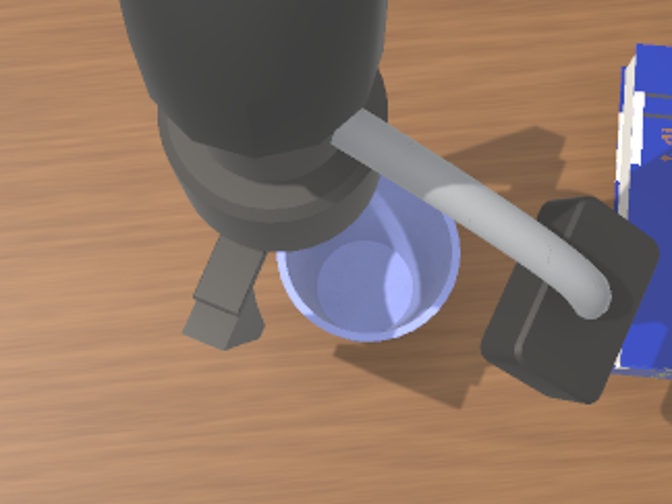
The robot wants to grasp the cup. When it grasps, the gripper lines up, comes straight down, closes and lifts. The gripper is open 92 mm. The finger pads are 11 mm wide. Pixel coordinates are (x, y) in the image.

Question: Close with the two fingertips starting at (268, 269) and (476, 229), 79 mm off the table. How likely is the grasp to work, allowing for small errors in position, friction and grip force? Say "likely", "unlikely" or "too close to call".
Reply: too close to call
